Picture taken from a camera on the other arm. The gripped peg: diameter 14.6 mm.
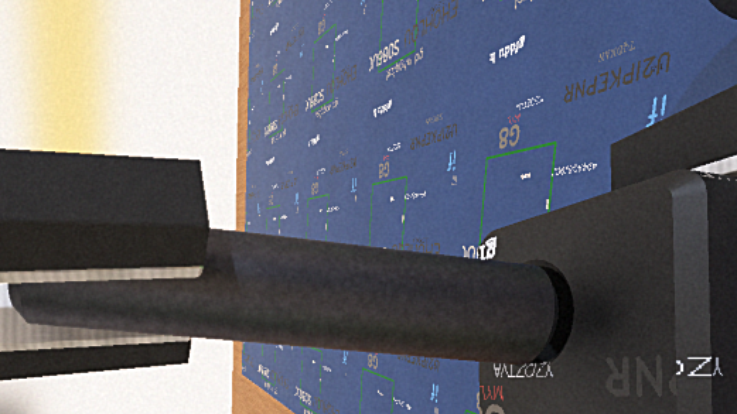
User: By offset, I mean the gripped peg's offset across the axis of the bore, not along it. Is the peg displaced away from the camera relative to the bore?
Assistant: No

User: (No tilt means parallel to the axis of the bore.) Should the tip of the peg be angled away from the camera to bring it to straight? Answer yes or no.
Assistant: yes

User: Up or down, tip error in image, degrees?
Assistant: Down 4°

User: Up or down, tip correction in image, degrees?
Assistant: Up 4°
